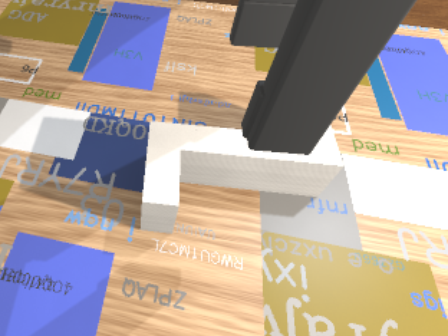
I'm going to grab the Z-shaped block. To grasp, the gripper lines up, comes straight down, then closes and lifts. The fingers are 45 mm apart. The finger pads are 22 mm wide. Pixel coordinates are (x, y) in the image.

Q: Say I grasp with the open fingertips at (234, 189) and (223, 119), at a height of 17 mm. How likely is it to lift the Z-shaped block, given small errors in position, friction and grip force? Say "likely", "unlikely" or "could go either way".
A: likely
